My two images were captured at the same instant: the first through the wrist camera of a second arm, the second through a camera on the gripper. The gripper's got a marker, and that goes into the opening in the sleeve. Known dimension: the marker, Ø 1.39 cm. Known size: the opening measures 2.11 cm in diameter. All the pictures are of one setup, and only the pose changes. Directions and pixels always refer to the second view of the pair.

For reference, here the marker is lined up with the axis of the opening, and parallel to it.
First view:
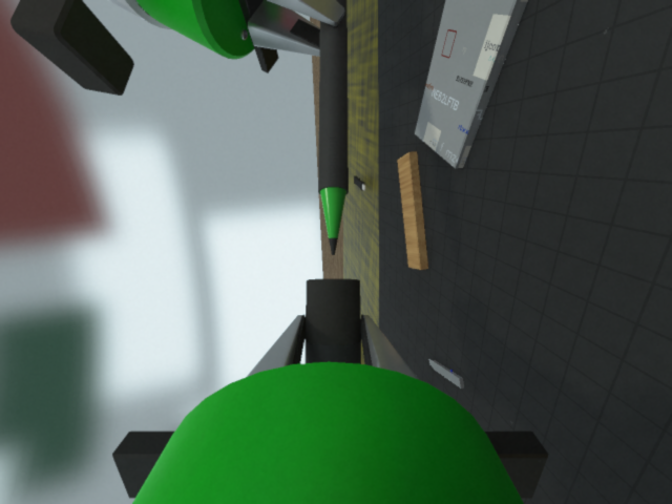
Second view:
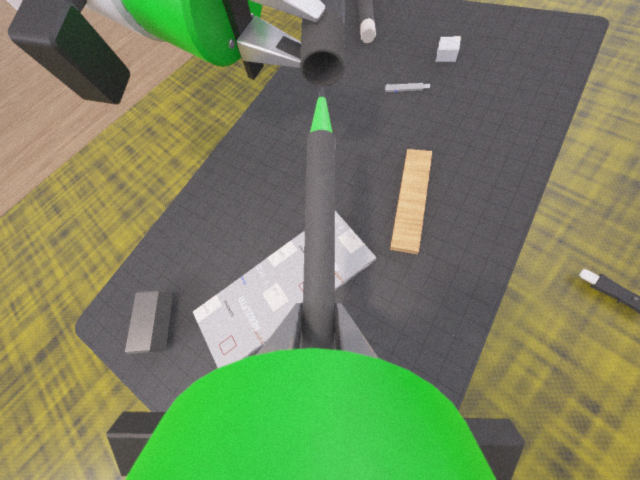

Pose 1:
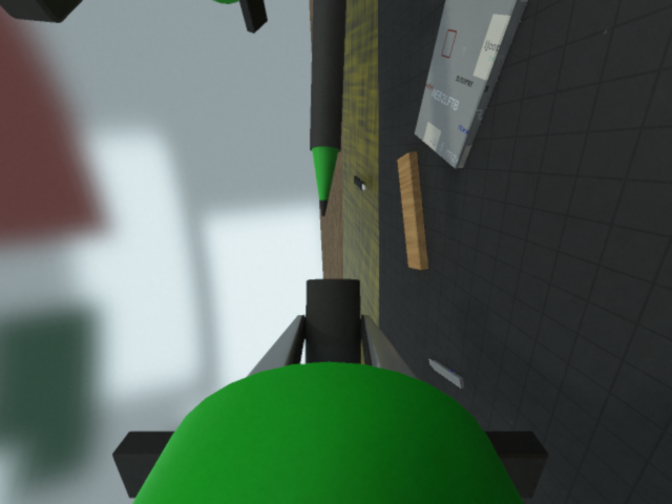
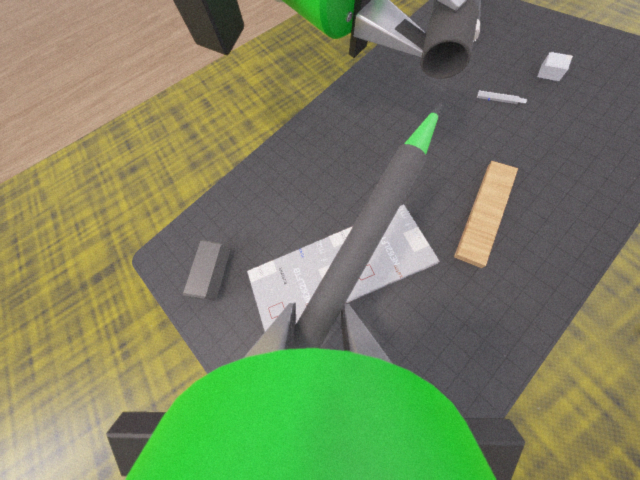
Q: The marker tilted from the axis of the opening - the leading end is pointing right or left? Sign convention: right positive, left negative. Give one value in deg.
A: 16
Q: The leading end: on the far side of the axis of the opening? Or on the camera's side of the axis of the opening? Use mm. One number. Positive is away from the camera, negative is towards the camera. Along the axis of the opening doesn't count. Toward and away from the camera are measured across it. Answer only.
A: -4.2
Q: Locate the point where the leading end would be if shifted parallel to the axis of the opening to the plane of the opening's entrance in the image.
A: (450, 53)
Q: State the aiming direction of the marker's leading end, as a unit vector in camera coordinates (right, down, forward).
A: [0.51, -0.85, 0.11]
